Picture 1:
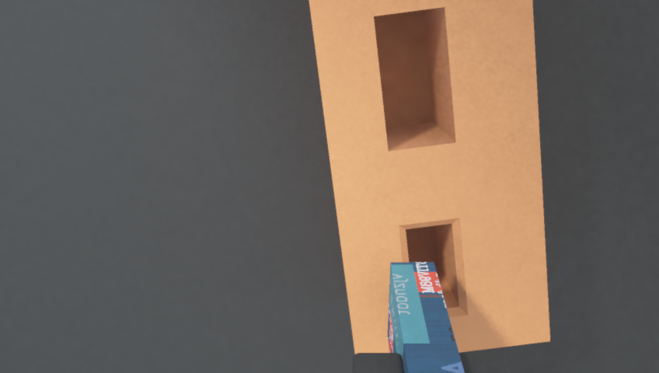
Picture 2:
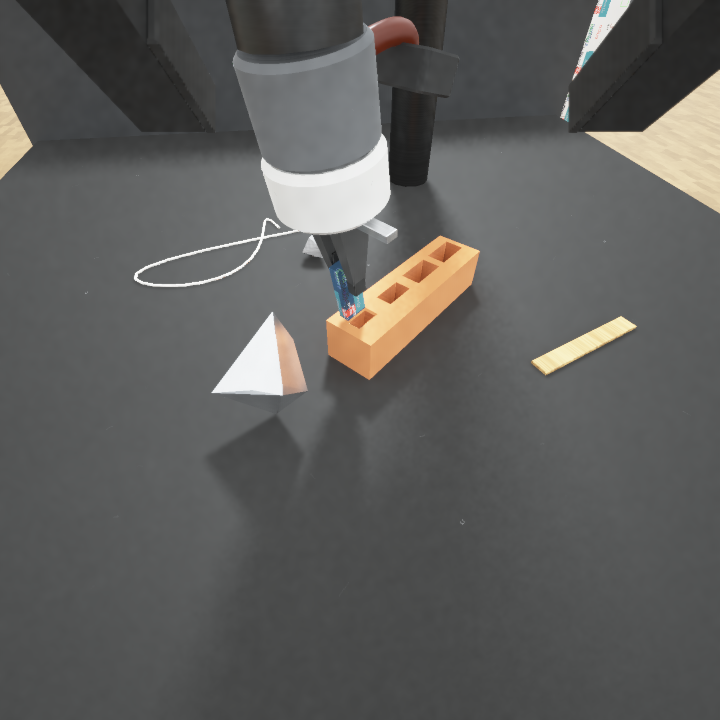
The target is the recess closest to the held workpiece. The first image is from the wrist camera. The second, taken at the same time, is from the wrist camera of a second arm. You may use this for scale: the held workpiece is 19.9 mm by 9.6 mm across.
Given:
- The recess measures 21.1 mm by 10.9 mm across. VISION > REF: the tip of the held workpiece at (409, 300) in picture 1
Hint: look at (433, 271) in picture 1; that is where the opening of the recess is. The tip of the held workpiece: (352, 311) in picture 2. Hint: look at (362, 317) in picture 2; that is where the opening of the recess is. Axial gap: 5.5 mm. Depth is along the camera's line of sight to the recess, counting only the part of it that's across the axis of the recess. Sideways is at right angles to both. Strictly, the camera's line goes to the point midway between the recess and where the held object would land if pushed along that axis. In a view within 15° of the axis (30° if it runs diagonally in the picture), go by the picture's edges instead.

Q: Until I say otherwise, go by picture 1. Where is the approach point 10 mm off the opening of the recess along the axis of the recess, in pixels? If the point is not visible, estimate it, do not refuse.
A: (441, 287)
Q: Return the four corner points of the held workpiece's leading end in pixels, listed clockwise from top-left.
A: (390, 262), (433, 262), (428, 335), (387, 335)
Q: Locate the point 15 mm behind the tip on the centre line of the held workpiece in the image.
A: (417, 340)
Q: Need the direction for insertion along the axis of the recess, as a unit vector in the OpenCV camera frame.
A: [-0.02, -0.24, 0.97]
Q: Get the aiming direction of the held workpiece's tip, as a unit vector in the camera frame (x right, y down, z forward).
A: [0.00, -0.41, 0.91]
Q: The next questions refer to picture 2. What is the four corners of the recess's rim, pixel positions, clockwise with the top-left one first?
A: (349, 321), (364, 308), (374, 314), (359, 327)
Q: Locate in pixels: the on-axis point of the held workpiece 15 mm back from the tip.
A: (350, 298)
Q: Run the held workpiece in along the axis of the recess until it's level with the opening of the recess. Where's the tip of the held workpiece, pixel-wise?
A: (352, 316)
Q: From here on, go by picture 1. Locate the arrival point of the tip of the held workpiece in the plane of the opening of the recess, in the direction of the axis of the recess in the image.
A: (406, 290)
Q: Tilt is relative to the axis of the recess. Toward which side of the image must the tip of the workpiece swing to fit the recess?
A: Left
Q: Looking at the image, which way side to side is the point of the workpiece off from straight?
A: Right
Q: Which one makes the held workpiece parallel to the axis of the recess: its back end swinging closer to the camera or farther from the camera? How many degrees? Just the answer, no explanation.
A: 9° closer
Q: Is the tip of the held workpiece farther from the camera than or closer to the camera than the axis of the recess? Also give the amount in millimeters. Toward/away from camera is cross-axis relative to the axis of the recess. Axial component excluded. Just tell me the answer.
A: 2.2 mm farther
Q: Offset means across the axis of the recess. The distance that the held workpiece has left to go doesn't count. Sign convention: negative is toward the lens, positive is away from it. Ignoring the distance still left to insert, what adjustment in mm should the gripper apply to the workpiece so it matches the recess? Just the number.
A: -2.2
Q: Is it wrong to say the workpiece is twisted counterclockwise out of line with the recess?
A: Yes
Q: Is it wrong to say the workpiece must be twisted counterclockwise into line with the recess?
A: No
